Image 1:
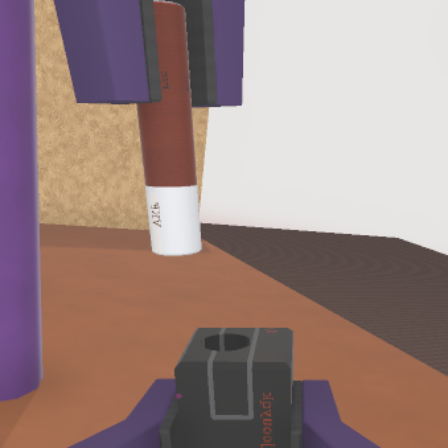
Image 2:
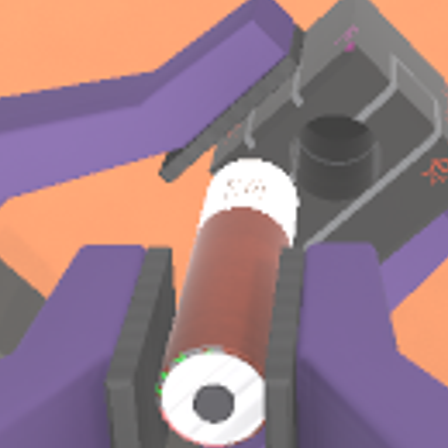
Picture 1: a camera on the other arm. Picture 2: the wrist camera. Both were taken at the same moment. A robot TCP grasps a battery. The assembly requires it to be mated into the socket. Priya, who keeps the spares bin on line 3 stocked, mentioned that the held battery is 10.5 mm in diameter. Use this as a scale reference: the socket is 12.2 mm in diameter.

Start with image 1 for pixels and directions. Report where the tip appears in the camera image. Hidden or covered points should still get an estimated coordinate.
(177, 251)
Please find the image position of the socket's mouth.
(225, 342)
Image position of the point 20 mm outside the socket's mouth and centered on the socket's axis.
(221, 257)
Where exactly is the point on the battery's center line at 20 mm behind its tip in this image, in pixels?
(168, 150)
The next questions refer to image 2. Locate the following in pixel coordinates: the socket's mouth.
(335, 158)
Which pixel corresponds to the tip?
(252, 200)
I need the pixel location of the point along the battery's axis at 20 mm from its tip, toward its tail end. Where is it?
(237, 278)
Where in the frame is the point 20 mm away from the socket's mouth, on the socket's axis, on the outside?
(331, 222)
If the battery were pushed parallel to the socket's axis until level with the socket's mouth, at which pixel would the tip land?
(265, 131)
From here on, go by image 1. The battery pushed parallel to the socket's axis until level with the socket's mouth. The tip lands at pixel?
(185, 347)
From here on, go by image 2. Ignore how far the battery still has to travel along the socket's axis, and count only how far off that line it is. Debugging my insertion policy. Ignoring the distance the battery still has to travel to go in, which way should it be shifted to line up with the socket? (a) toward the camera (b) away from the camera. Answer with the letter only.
b
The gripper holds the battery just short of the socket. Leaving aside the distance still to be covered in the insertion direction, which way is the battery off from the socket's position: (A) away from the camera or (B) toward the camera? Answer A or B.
B
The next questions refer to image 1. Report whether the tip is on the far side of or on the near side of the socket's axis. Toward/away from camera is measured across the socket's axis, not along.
Near side
